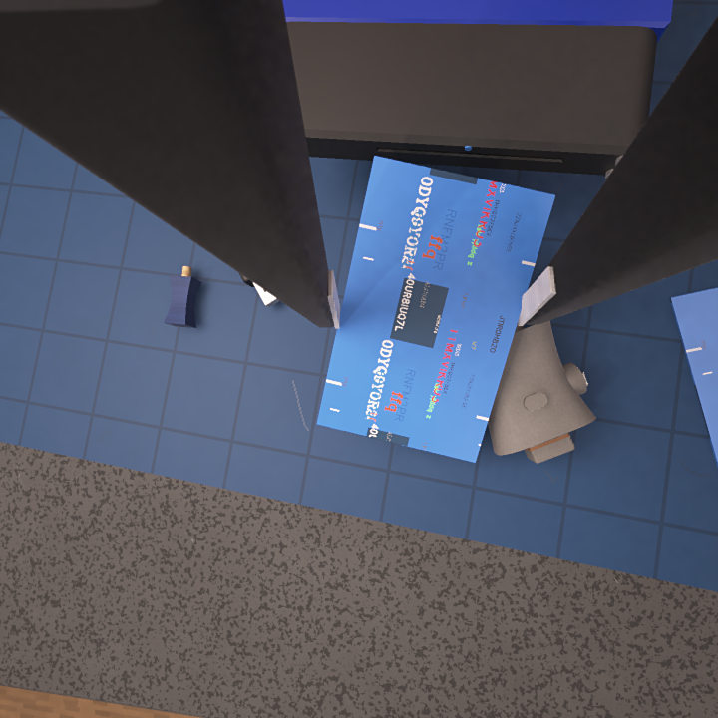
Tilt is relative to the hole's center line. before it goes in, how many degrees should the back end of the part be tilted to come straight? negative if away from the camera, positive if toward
+15°
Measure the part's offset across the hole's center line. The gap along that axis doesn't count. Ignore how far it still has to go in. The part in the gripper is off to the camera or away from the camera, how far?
To the camera, 3.0 mm.
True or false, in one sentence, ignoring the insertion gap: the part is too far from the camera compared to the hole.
False, it is not too far from the camera.
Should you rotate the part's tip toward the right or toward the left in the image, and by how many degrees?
Toward the left, 7°
